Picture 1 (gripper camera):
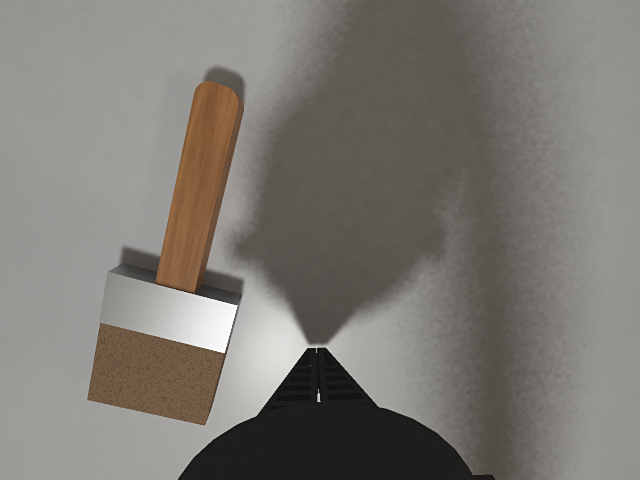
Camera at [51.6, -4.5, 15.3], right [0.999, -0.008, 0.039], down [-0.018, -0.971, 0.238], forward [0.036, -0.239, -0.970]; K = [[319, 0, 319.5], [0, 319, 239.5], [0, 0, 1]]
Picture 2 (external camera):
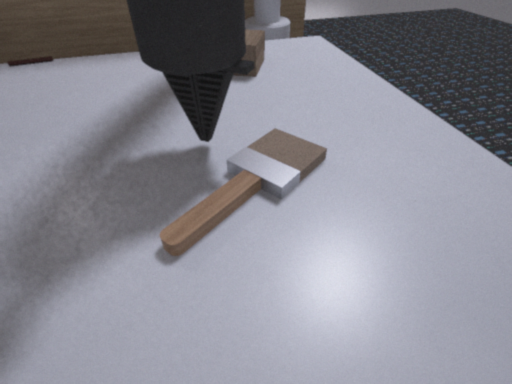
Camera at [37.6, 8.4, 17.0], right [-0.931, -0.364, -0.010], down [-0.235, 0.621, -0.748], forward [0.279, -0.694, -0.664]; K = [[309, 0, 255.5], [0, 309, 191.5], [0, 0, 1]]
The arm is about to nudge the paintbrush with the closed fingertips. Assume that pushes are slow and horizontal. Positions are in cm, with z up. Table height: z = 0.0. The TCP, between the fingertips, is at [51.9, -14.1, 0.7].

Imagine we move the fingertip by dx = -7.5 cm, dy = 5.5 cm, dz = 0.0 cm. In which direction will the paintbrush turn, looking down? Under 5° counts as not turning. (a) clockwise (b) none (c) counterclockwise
c

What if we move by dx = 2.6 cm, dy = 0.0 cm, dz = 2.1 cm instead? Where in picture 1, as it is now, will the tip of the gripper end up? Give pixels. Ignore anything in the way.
[375, 380]

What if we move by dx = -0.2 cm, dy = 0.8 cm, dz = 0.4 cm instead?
[311, 344]

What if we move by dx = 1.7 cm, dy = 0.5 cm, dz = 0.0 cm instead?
[350, 344]
